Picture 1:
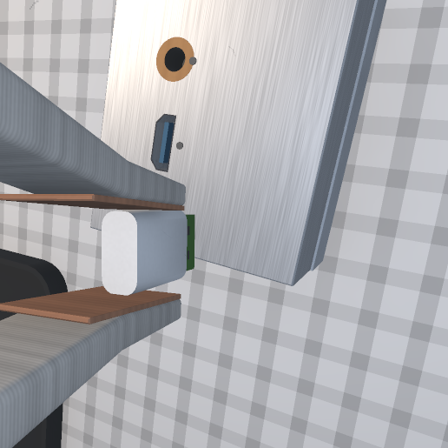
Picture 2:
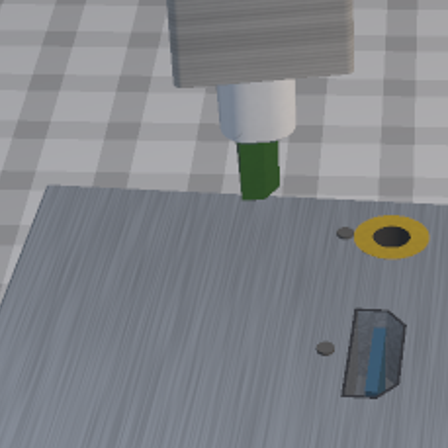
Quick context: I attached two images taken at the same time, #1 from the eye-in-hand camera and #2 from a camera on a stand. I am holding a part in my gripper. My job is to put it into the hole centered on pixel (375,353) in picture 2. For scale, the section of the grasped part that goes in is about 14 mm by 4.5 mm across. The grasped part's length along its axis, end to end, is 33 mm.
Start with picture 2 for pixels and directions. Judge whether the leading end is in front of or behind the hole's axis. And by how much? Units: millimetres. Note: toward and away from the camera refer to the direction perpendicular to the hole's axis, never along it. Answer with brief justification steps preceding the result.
Picture 2: leading end at (257, 163), hole at (375, 353)
Picture 1: leading end at (187, 241), hole at (162, 142)
Let g be the gap along the axis, d the offset away from picture 2's camera, and s the offset to the right in picture 2
s ≈ -13.0 mm
In picture 2 it looks 21.6 mm out along the axis: 0.79 g + 0.61 d + 0.02 s = 21.6
In picture 1 it looks 24.9 mm across the axis (down is positive): 1.0 d = 24.9
Solving: g = 8.4 mm, d = 24.9 mm
Final answer: Behind, 24.9 mm

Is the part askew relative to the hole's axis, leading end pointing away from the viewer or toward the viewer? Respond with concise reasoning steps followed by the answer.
If it were straight, the part would be seen about 57° from end-on
It's seen about 53° from end-on
Its rear end leans 57 - 53 = 4° toward the viewer, so its leading end points away from the viewer
Final answer: Away

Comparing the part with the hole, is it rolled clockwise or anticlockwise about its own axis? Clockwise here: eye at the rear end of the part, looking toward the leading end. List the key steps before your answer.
Across its leading end, its midline runs from (238, 164) to (276, 162)
Matched to the hole, that would run from (238, 162) to (276, 164)
So it's rolled about 11° anticlockwise
Final answer: Anticlockwise

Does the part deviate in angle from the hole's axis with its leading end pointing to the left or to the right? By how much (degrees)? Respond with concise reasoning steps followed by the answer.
Leading end at (257, 163)
10 mm back along its center line: (254, 93)
If it were straight, that would be at (255, 89)
The difference has a component of 0.7 px to the left
At about 8.72 px/mm, that's 0.7 / 8.72 = 0.1 mm
Its rear end leans asin(0.1 / 10) = 1° that way, so its leading end points to the right
Final answer: Right, 1°
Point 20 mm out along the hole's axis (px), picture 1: (124, 141)
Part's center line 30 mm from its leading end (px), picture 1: (127, 251)
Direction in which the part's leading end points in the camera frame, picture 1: [0.50, -0.08, 0.86]
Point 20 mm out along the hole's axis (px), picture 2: (375, 197)
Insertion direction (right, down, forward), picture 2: [0.00, 0.91, 0.42]
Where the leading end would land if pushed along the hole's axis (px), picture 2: (259, 224)
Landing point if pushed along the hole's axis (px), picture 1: (200, 236)
